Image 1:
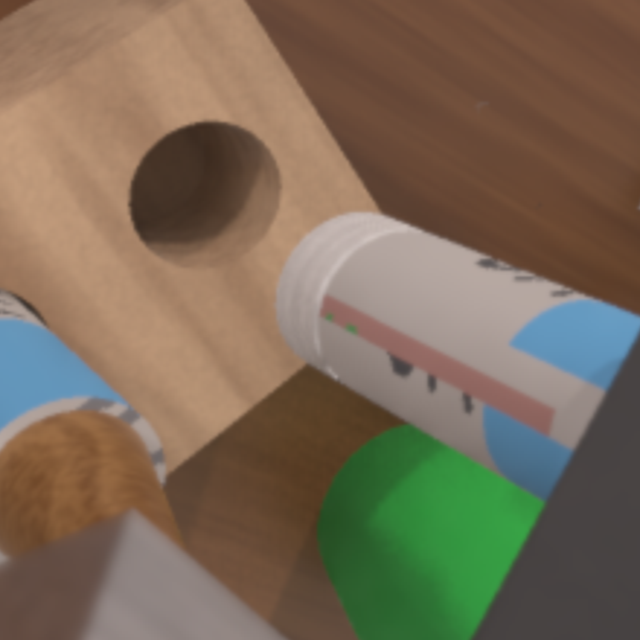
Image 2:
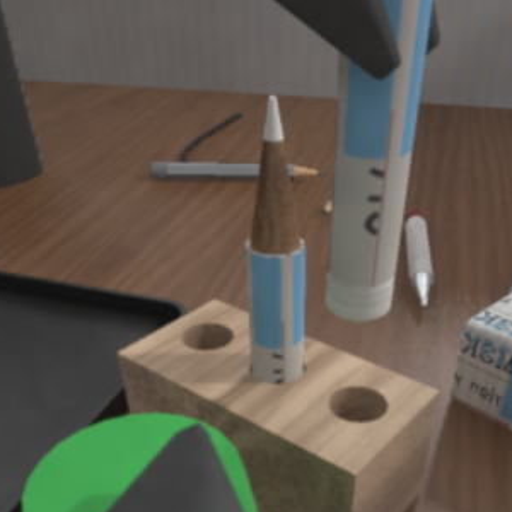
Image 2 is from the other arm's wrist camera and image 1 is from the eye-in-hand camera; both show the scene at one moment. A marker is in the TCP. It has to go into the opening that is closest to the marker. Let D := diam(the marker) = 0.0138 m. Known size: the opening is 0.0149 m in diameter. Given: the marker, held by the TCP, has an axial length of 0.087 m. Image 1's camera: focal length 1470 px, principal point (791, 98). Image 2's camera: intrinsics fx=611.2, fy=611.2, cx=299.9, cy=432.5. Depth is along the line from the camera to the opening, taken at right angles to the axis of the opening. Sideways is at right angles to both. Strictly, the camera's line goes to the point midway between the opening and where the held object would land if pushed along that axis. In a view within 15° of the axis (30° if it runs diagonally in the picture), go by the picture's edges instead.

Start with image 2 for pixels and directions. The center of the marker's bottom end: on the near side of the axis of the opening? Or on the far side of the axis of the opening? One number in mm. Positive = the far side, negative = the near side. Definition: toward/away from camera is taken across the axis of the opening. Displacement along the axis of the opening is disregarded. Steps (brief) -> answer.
Image 2: leading end at (357, 306), opening at (358, 403)
Image 1: leading end at (347, 288), opening at (207, 195)
Let g be the gap along the axis, d the offset away from image 2's camera, and s the offset to the right in image 2
s ≈ -1.9 mm
In image 2 it looks 20.8 mm out along the axis: 0.8 g + 0.61 d = 20.8
In image 1 it looks 13.9 mm out along the axis: 0.37 g - 0.93 d - 0.08 s = 13.9
Solving: g = 28.6 mm, d = -3.4 mm
Answer: -3.4
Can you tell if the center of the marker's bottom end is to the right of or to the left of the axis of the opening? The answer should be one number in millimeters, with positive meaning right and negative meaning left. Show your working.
Leading end at (357, 306), opening at (358, 403)
Gap along the axis ≈ 28.7 mm
Pushed straight in, it lands at (349, 411)
Its miss has a component of 7.8 px left
Scale that way ≈ 4.07 px/mm
Offset = 7.8 / 4.07 = 1.9 mm
Answer: -1.9
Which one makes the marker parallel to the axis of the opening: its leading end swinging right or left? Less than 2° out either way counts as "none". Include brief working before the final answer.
Leading end at (357, 306)
30 mm back along its center line: (371, 162)
If it were straight, that would be at (369, 159)
The difference has a component of 2.5 px right
At about 5.53 px/mm, that's 2.5 / 5.53 = 0.5 mm
Its tail end leans asin(0.5 / 30) = 1° that way, so its leading end points left
Answer: none
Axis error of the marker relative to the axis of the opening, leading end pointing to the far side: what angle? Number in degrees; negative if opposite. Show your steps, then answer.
Leading end at (357, 306)
30 mm back along its center line: (371, 162)
If it were straight, that would be at (369, 159)
The difference has a component of 2.8 px to the near side
At about 1.68 px/mm, that's 2.8 / 1.68 = 1.7 mm
Its tail end leans asin(1.7 / 30) = 3° that way, so its leading end points to the far side
Answer: 3
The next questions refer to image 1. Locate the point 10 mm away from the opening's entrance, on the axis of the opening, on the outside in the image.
(244, 213)
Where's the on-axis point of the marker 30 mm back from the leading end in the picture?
(545, 384)
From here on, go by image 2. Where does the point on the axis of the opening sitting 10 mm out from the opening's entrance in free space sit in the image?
(361, 370)
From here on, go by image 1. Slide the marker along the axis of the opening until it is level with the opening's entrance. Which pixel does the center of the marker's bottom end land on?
(229, 224)
